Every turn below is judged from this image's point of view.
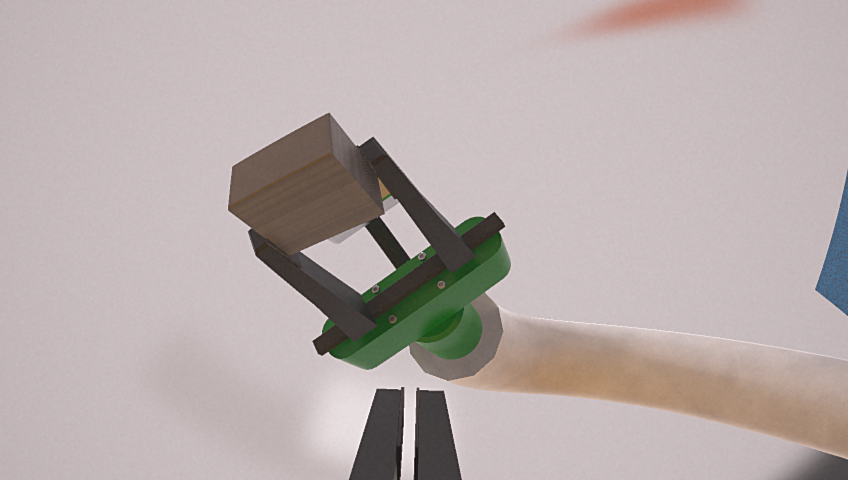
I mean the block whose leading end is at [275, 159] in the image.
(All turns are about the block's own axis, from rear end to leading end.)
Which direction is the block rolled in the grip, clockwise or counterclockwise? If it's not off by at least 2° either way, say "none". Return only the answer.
clockwise
